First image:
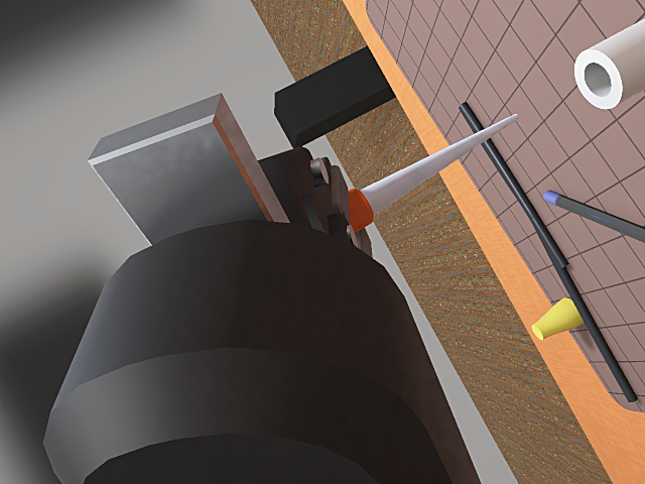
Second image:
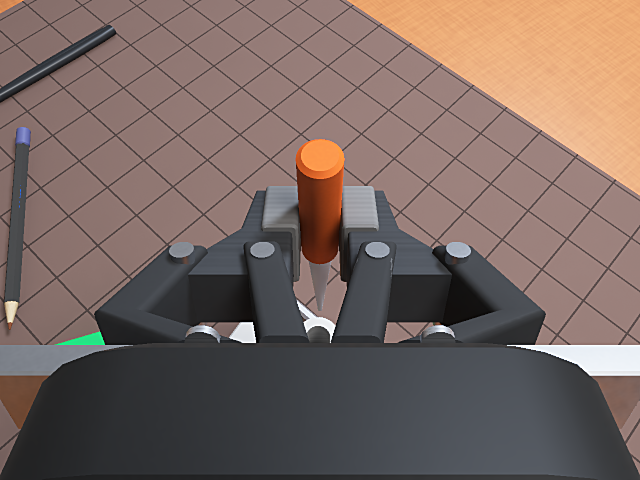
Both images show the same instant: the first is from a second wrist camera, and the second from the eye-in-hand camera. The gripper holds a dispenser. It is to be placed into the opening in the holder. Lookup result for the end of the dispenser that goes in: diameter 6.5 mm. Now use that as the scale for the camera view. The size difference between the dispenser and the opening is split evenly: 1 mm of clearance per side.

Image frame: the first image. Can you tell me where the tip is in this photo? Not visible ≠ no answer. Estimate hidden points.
(516, 116)

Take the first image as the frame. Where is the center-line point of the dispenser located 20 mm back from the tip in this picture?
(443, 158)

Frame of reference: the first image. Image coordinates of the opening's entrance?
(597, 79)

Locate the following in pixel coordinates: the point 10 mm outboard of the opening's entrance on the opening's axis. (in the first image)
(561, 99)

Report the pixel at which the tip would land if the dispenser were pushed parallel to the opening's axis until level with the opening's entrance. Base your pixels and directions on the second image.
(317, 329)

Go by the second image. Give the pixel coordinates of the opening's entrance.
(318, 337)

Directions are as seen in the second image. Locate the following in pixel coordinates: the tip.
(319, 309)

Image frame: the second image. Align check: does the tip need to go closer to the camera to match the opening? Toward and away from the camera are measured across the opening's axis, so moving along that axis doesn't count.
Yes

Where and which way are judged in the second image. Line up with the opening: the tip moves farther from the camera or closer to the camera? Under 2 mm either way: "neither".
Closer

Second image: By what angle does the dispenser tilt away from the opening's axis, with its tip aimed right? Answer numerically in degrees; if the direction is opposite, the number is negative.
2

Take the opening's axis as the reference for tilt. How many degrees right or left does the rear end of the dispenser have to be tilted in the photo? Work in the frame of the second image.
2° right.

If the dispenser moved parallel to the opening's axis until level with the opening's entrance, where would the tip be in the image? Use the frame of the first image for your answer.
(588, 77)

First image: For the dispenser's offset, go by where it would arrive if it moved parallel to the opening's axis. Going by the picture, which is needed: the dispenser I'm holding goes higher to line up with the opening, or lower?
lower
